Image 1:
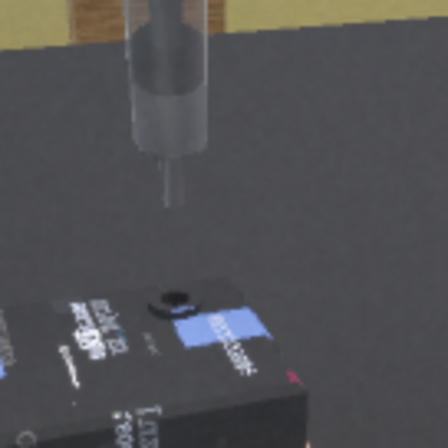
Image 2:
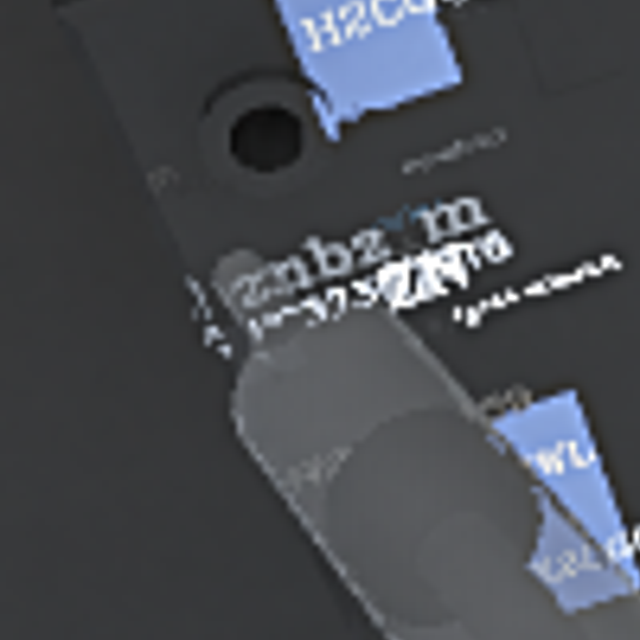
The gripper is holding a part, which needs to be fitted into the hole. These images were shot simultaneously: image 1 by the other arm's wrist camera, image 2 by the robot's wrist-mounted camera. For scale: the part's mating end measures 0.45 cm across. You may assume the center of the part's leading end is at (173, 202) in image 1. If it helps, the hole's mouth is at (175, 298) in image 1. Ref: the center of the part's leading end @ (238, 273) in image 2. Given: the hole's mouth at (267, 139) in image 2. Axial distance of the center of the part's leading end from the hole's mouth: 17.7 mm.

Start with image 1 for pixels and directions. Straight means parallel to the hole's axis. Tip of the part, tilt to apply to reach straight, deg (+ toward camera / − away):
18°
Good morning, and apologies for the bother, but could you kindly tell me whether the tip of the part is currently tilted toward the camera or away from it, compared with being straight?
Away
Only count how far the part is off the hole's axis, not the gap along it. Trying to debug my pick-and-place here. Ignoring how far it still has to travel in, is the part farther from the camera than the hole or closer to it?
Farther
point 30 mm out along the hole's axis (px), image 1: (167, 142)
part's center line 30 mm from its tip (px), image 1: (167, 53)
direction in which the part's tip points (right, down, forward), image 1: [-0.06, 0.59, 0.80]
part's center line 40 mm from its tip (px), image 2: (521, 627)
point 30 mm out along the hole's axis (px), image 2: (308, 383)
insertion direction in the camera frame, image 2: [-0.24, -0.62, 0.74]
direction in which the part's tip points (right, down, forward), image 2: [-0.53, -0.54, 0.65]
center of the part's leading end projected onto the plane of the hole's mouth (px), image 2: (220, 138)
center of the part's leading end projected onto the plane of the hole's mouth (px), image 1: (177, 289)
